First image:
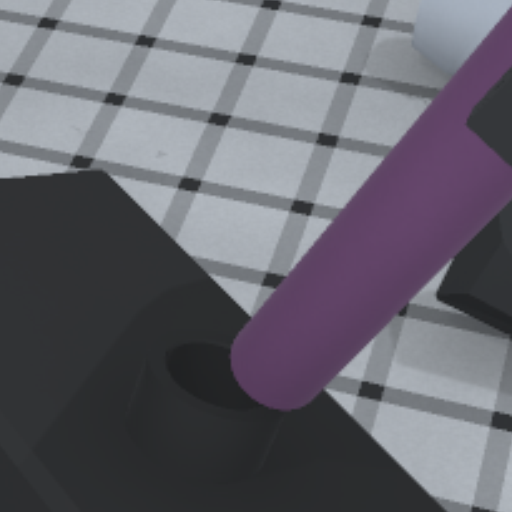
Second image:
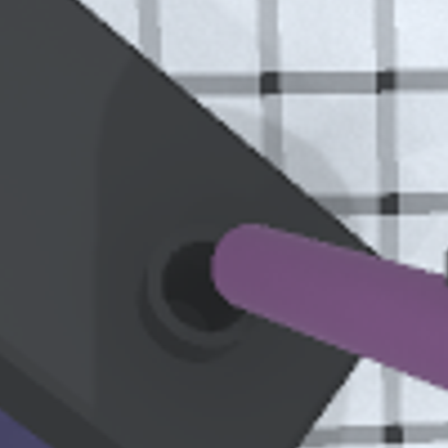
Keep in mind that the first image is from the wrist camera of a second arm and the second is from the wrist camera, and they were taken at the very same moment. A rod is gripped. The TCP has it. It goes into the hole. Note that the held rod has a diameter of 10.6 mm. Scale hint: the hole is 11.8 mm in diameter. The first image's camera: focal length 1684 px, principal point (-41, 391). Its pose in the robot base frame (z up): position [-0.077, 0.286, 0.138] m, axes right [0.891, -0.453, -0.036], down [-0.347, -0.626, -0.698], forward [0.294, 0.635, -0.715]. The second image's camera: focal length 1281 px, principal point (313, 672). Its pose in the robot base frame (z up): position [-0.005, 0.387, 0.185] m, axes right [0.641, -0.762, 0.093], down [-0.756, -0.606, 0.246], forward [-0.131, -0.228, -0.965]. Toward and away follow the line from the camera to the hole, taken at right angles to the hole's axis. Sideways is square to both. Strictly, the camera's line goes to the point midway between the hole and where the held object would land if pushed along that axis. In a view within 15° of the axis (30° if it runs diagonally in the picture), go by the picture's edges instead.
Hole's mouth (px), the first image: (220, 373)
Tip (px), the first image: (276, 365)
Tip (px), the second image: (249, 266)
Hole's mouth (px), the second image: (207, 285)
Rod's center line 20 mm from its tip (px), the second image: (318, 289)
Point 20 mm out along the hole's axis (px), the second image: (240, 236)
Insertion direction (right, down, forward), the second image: [-0.27, 0.00, 0.96]
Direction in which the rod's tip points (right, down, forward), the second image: [-0.45, -0.39, 0.80]
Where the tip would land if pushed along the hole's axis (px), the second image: (245, 272)
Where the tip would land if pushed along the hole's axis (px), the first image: (268, 383)
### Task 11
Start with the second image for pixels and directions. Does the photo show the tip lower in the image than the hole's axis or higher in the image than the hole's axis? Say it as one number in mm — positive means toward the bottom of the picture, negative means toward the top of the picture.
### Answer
-2
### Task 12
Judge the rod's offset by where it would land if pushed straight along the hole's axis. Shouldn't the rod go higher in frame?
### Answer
No
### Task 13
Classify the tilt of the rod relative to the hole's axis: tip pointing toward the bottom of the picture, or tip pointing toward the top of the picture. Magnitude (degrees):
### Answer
Up, 23°
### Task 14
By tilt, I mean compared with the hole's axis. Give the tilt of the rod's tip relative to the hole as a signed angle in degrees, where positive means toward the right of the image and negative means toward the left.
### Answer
-12°
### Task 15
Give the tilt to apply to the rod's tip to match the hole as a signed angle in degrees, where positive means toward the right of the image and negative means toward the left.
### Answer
+12°
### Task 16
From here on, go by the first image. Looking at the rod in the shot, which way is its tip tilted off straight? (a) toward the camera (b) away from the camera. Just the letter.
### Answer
b
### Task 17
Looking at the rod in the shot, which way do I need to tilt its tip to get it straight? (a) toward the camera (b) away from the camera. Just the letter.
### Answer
a
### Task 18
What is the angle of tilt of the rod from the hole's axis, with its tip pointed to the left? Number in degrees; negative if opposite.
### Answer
11
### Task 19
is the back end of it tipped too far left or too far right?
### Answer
right
